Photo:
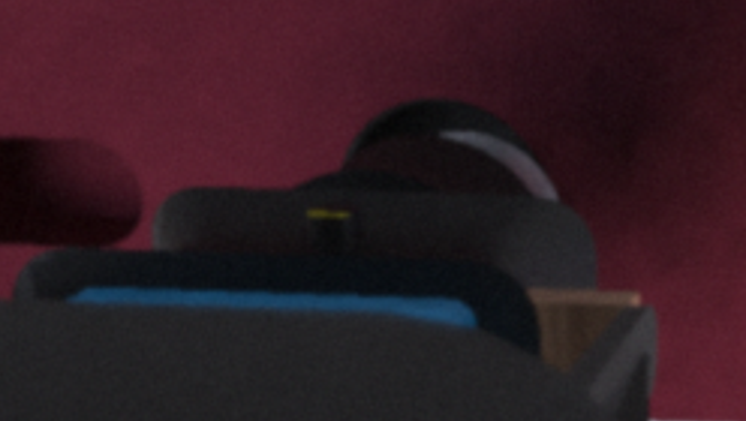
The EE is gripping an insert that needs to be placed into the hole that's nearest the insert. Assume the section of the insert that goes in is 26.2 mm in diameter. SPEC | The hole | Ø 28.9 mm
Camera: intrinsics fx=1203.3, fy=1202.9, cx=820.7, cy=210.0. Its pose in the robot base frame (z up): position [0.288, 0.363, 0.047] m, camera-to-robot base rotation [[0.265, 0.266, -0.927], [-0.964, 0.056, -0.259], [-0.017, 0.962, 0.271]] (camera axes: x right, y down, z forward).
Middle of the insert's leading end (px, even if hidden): (472, 222)
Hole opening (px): (444, 204)
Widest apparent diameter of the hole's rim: 210 px
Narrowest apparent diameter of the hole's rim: 189 px
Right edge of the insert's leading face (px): (561, 223)
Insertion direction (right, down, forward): [0.05, -0.27, 0.96]
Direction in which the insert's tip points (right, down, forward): [0.05, -0.27, 0.96]
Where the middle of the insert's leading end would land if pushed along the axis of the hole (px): (476, 218)
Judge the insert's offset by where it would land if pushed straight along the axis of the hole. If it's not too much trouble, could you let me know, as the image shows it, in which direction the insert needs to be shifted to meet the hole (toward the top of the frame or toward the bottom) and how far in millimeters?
Toward the top of the frame, 2 mm
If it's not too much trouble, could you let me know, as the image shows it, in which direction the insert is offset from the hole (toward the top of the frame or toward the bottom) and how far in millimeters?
Toward the bottom of the frame, 2 mm
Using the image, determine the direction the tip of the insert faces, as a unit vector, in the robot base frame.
[-0.95, -0.31, 0.00]
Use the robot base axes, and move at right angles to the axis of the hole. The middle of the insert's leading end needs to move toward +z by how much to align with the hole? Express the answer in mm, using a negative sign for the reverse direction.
-2
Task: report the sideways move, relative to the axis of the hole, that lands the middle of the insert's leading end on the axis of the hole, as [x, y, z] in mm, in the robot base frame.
[-1.4, 4.2, -2.0]
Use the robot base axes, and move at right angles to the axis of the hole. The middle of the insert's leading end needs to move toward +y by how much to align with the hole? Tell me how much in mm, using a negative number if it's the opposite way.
4
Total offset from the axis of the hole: 5 mm
